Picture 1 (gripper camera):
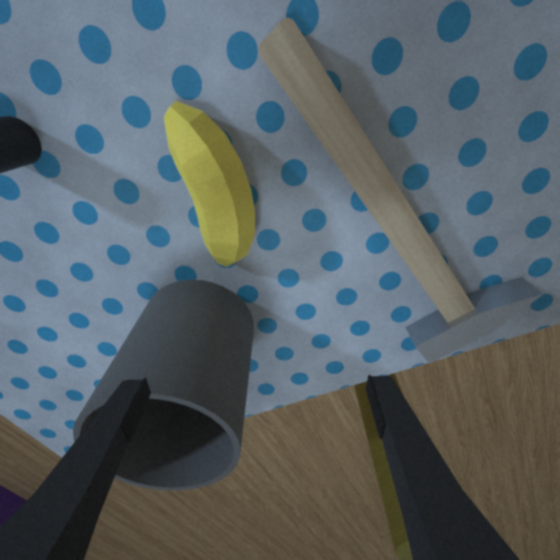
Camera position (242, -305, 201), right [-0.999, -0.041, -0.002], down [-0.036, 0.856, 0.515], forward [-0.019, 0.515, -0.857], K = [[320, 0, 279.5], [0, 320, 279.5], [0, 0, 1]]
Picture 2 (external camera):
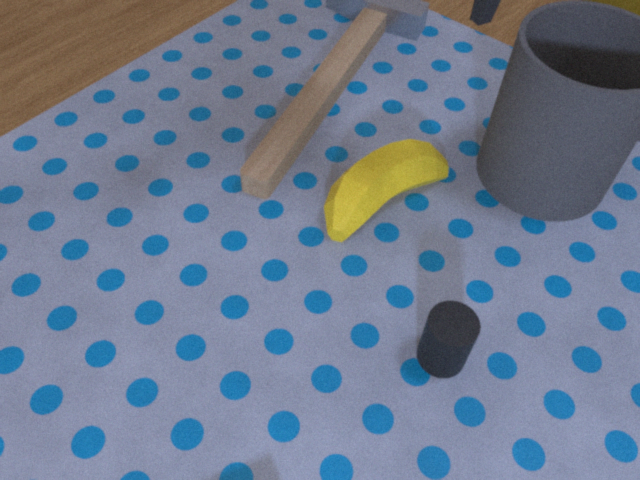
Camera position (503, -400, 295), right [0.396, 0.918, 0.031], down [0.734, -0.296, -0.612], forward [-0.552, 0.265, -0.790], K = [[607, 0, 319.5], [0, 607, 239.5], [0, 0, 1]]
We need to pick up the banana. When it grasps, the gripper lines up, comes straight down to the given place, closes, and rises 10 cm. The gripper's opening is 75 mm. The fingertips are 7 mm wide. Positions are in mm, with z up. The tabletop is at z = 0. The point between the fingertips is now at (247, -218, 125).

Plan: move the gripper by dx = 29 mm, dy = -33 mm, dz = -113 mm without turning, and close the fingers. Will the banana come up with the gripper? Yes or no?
Yes
